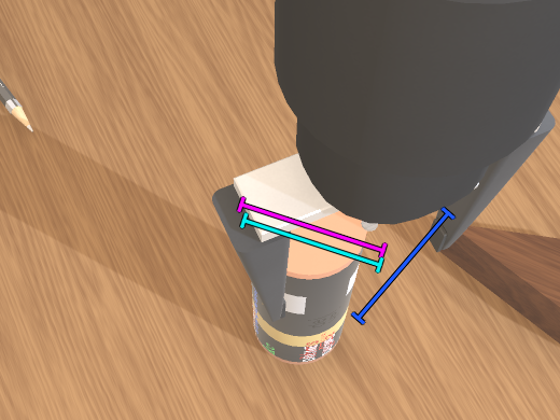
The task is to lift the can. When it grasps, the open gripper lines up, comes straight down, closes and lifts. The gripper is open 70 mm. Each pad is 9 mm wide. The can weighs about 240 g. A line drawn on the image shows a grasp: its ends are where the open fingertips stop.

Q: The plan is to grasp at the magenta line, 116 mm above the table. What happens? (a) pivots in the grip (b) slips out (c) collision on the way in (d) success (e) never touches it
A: d
